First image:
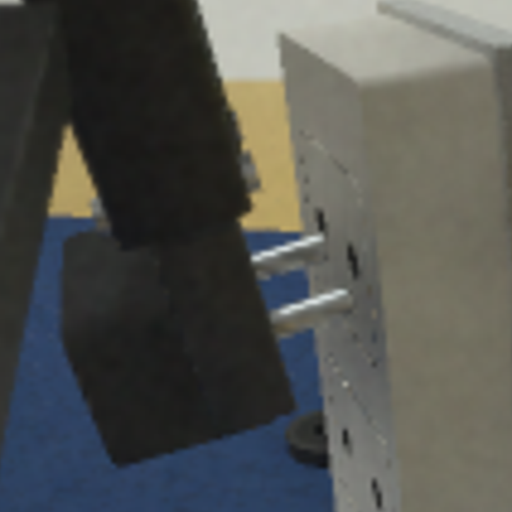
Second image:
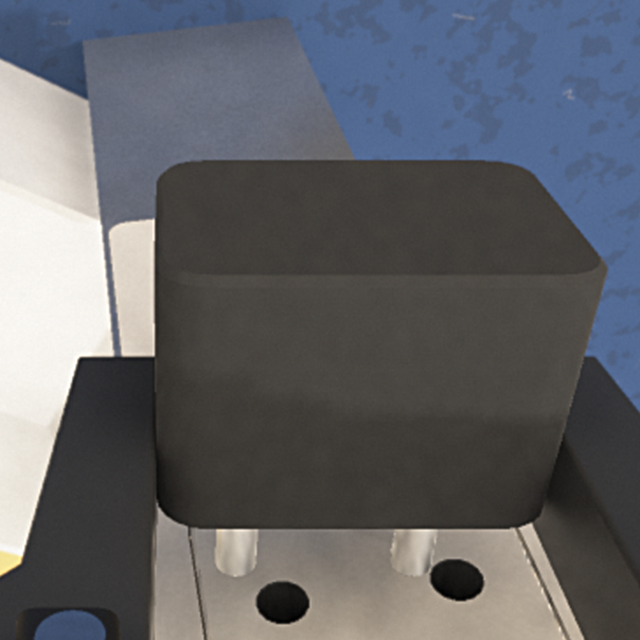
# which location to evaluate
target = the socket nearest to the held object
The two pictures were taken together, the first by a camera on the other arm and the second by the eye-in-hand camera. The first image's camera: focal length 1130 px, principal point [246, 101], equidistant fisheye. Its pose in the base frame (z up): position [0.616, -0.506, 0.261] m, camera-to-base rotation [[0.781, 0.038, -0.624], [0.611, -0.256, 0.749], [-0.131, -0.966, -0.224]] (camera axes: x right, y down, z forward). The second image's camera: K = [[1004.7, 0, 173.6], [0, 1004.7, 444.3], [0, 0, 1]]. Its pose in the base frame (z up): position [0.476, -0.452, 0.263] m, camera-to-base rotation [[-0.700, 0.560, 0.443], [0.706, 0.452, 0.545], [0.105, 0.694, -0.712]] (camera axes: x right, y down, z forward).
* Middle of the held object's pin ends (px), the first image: [339, 271]
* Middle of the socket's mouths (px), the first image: [336, 241]
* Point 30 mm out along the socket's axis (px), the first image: [148, 277]
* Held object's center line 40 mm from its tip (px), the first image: [92, 347]
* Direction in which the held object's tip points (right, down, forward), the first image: [0.95, -0.29, 0.03]
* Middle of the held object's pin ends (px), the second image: [322, 565]
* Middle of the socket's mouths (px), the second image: [369, 590]
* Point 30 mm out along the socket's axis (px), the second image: [391, 380]
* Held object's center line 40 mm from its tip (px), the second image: [362, 219]
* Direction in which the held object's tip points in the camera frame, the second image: [0.00, 0.81, 0.58]
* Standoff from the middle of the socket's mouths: 1 mm
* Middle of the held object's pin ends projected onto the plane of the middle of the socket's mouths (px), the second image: [322, 572]
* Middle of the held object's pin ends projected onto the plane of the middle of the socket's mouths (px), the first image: [346, 270]
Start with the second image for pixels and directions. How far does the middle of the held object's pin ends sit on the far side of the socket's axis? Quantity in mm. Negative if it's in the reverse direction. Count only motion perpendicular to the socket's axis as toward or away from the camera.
2
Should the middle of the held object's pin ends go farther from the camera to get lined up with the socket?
No
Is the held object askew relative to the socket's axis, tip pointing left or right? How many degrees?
Left, 2 degrees
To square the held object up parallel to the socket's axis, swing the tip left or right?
Right
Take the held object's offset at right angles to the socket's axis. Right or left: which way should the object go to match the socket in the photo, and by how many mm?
Right, 5 mm
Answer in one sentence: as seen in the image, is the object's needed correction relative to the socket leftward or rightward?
Its needed correction is rightward.
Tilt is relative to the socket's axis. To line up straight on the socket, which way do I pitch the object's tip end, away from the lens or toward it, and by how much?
Away from the lens, 10°
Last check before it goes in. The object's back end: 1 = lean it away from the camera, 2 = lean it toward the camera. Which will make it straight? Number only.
2
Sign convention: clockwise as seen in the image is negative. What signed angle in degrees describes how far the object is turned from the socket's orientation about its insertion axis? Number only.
-6
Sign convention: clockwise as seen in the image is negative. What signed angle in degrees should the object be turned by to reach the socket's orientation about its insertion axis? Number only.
6
